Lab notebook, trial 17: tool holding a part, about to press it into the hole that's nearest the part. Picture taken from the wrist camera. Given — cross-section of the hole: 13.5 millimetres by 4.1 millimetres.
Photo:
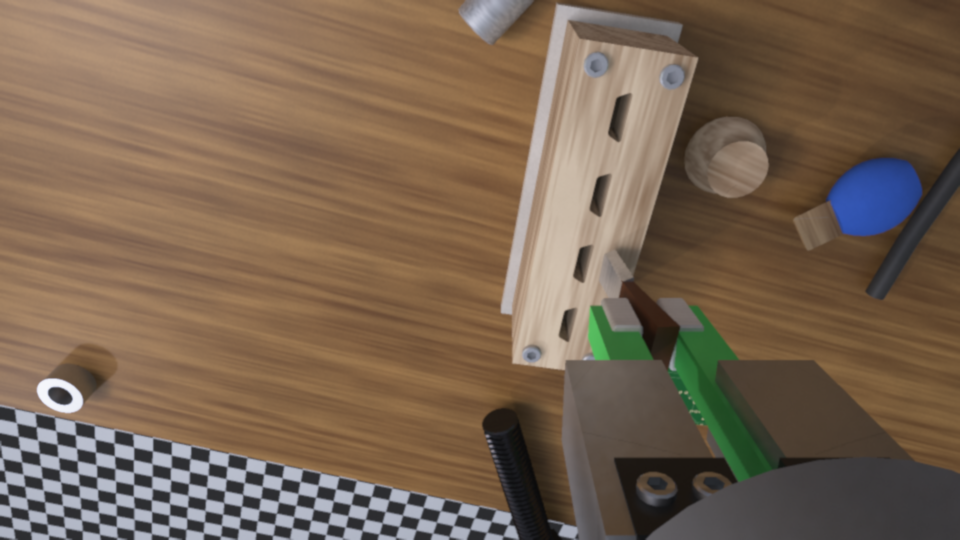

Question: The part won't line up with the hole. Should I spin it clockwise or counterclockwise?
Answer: Spin it 4° clockwise.
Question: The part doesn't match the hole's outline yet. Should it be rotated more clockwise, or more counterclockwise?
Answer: It should be rotated more clockwise.
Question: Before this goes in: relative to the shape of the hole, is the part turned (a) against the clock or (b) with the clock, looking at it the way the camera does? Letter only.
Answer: a
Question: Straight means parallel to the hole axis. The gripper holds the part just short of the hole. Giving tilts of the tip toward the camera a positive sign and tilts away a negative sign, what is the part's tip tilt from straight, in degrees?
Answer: +5°
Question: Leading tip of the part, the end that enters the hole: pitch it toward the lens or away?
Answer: Away
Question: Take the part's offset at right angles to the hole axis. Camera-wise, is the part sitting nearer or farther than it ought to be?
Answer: farther
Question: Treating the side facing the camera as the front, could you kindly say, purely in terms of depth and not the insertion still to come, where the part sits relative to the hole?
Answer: Behind it
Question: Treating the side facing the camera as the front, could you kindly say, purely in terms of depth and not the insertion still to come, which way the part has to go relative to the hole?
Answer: Toward the front
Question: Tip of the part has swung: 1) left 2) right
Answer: 1
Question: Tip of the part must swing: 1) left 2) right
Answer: 2
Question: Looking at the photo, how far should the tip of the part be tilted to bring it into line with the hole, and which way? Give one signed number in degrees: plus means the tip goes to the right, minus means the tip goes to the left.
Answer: 9°
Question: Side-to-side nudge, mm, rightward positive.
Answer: -6.6 mm
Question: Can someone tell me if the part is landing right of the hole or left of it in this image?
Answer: It's landing right of it.
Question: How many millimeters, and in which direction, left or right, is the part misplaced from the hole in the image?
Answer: 6.6 mm, right
